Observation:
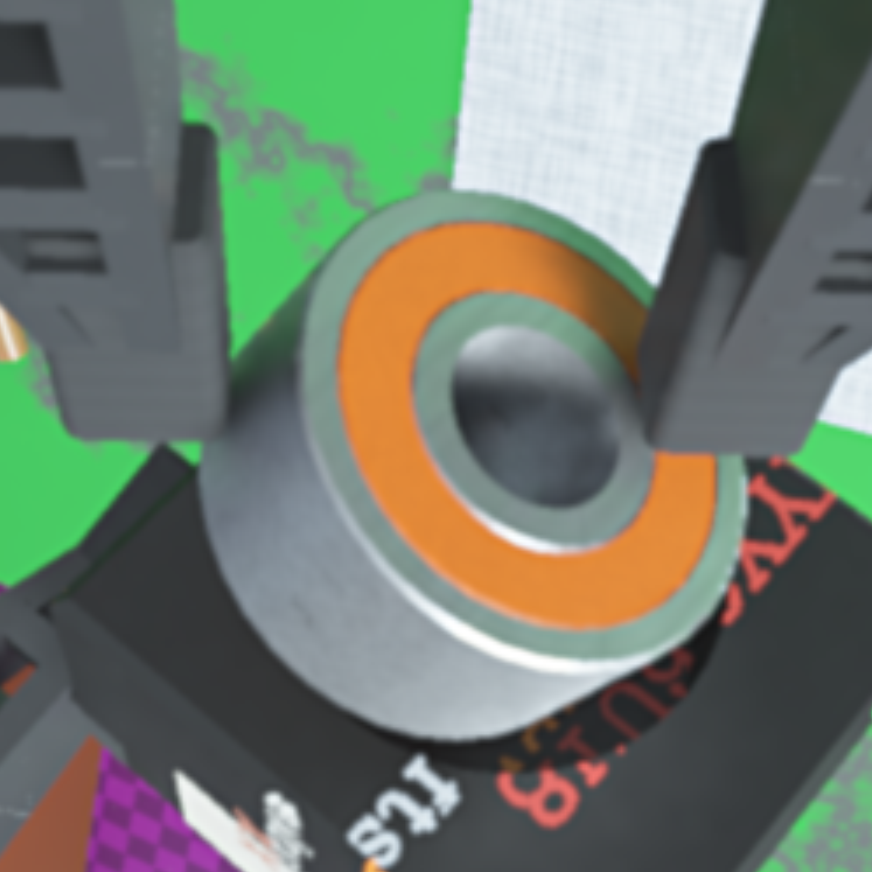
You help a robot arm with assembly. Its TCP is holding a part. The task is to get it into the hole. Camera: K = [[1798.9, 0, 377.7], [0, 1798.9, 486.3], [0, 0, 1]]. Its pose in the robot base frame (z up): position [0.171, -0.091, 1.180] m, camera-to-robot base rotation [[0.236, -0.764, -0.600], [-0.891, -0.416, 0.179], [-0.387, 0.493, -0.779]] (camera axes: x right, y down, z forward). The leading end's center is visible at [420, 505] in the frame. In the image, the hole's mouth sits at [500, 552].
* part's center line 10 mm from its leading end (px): [500, 444]
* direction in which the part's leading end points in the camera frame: [-0.47, 0.38, 0.80]
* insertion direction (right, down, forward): [-0.03, 0.46, 0.89]
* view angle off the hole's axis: 25.7 degrees
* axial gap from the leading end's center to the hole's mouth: 7 mm
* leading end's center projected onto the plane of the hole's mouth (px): [415, 550]
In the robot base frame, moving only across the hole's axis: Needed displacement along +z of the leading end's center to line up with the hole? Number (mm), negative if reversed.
-2
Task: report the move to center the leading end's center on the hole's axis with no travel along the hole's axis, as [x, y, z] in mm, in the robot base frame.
[1.2, -5.3, -2.3]
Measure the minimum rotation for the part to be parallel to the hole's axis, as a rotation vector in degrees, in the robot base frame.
[-11, -11, 21]
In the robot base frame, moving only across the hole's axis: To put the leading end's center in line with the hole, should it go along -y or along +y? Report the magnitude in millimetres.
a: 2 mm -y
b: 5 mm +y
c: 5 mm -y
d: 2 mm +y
c
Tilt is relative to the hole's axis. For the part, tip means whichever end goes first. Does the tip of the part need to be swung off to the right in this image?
Yes.
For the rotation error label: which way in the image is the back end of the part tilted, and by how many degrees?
Right, 25.8°
